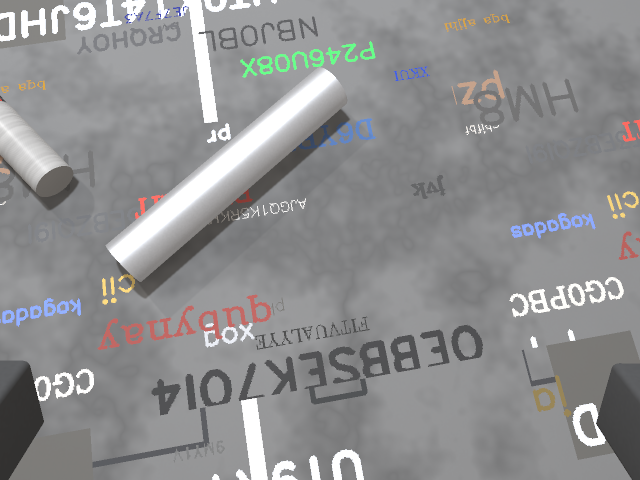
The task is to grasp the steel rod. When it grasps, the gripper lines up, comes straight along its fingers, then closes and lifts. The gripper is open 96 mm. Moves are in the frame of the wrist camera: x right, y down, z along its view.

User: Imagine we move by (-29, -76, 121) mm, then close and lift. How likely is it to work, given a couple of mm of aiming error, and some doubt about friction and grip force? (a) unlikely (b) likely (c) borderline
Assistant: a
